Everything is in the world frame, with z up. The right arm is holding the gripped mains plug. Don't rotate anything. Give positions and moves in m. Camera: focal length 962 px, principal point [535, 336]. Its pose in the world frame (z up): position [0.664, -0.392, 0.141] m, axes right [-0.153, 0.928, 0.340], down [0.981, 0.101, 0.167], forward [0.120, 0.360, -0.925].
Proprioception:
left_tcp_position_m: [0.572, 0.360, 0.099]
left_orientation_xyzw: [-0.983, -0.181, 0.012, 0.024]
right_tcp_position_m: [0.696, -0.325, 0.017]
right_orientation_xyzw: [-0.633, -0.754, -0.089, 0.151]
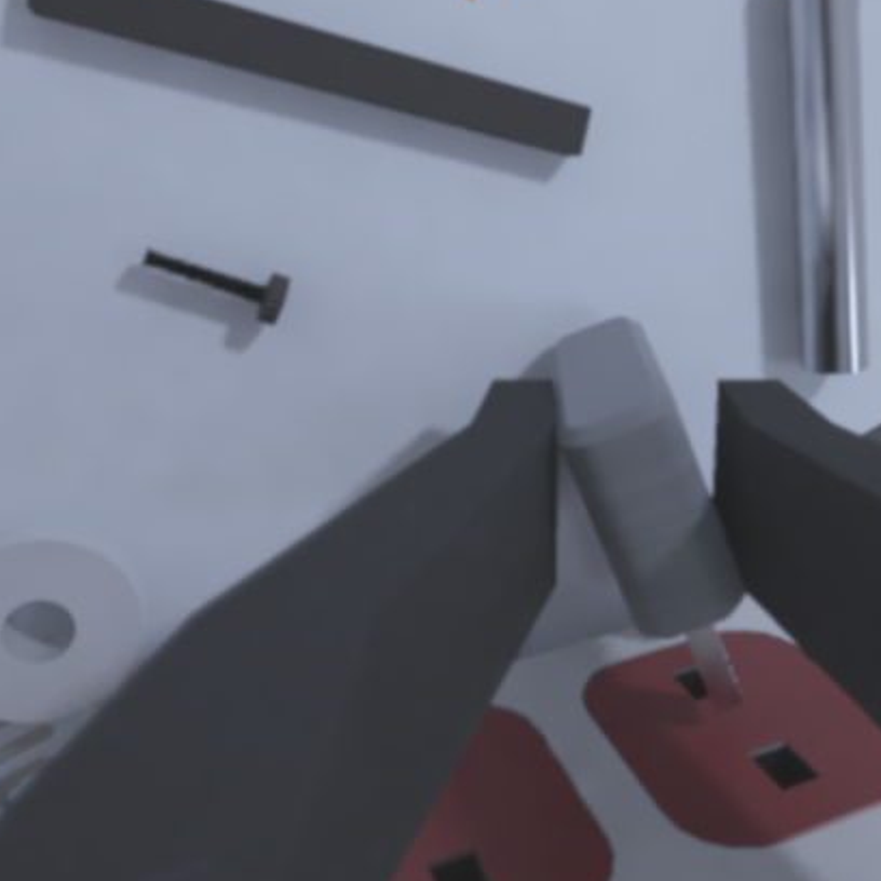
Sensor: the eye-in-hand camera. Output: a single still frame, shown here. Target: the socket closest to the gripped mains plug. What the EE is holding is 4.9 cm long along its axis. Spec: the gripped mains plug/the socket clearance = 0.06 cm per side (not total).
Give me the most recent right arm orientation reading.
[-0.633, -0.754, -0.089, 0.151]
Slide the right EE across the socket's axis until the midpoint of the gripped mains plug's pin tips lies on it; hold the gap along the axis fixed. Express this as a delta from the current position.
[0.001, -0.002, 0.011]
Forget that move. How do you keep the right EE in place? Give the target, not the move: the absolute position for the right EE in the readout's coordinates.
[0.696, -0.325, 0.017]
